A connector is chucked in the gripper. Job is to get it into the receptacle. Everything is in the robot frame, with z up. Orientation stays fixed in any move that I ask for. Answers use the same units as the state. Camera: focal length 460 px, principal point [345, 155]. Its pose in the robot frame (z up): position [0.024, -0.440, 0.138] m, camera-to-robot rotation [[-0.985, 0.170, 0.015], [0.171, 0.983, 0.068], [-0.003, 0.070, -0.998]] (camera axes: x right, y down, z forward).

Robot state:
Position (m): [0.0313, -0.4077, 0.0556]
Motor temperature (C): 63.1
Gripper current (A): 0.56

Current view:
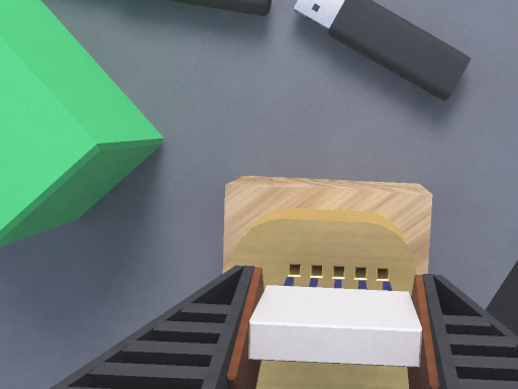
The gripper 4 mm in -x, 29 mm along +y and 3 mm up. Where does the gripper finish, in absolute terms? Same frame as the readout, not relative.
[0.0273, -0.3787, 0.0586]
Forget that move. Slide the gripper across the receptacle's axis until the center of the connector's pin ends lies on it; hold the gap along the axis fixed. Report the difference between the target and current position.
[0.0001, 0.0004, 0.0000]
